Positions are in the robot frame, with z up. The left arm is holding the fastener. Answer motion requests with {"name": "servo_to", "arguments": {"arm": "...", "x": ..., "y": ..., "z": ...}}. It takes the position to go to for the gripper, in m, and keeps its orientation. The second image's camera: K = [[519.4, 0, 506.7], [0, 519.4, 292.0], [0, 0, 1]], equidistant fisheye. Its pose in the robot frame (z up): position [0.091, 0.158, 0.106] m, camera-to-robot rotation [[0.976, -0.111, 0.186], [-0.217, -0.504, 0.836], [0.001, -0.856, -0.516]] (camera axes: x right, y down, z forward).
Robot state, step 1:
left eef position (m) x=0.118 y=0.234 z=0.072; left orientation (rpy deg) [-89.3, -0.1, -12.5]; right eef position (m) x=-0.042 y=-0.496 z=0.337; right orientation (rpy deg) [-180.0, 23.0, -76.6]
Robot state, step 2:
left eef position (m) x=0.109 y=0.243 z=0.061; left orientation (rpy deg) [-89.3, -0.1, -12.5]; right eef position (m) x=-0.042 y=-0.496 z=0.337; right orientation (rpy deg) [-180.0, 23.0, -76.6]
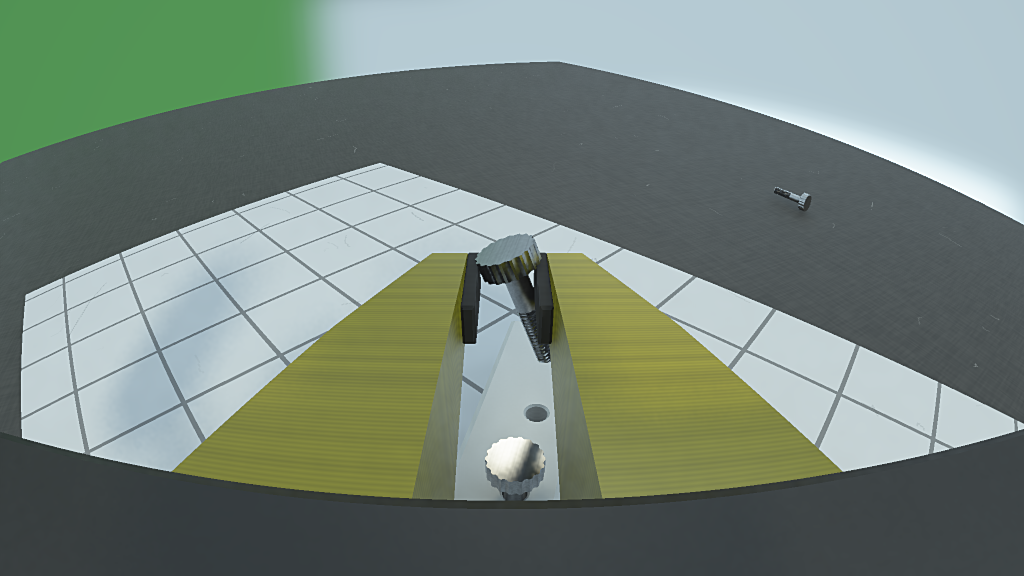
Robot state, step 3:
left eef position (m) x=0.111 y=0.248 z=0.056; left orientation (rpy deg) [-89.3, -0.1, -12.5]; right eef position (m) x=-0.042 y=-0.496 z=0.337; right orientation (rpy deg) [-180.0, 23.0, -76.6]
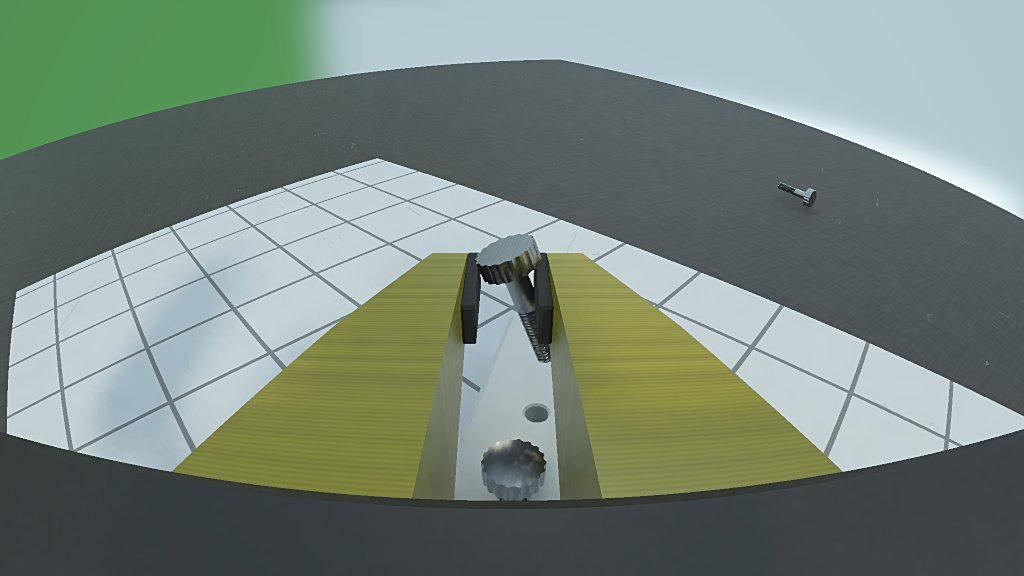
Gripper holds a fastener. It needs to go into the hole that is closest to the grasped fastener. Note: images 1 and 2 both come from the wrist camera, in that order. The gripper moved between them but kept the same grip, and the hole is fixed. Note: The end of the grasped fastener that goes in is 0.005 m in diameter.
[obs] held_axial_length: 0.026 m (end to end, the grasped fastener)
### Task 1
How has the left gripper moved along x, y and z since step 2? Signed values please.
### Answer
x=0.002 y=0.005 z=-0.005
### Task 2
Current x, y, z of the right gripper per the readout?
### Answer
x=-0.042 y=-0.496 z=0.337
